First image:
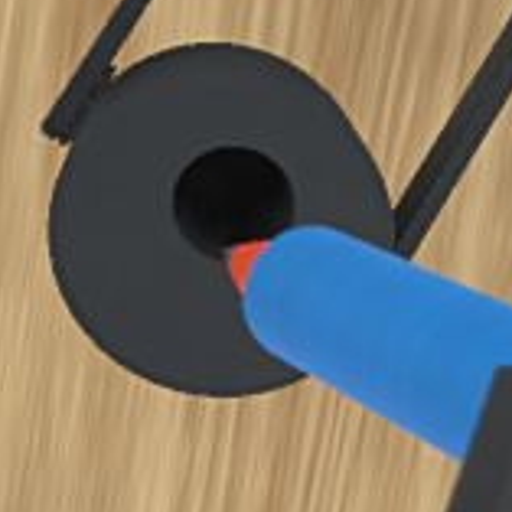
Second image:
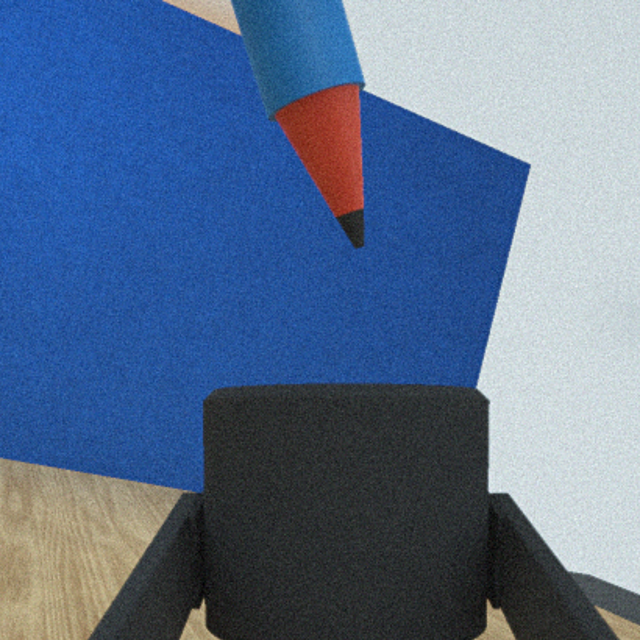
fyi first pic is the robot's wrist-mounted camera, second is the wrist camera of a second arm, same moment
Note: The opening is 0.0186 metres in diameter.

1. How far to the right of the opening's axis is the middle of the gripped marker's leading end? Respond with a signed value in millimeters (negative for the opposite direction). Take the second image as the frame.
0.3
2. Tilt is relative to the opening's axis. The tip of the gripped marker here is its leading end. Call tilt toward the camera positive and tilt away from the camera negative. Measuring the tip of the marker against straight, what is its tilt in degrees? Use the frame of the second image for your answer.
-13°
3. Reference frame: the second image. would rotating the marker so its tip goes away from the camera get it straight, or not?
no
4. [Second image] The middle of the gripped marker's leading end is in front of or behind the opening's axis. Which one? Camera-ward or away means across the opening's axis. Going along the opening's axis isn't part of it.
Behind
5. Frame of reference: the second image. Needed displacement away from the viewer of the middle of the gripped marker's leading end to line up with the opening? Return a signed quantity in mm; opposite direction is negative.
-2.2
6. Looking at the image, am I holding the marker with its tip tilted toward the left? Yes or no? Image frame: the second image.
No
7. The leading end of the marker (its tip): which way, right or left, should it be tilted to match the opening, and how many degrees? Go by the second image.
Left, 17°
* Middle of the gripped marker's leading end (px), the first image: [228, 253]
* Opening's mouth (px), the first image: [234, 205]
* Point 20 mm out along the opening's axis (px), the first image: [238, 233]
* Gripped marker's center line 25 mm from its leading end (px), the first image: [308, 293]
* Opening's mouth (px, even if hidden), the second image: [358, 389]
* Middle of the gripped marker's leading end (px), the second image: [360, 247]
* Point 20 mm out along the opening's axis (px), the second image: [358, 276]
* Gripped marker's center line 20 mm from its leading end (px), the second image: [325, 133]
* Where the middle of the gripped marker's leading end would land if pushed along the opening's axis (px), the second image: [359, 390]
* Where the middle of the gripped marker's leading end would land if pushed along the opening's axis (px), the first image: [224, 216]
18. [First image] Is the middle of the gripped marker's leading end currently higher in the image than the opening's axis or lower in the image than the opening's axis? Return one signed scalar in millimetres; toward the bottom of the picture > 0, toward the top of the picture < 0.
1.6
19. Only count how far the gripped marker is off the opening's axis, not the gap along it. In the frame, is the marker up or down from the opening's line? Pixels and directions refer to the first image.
It's down from the line in the frame.
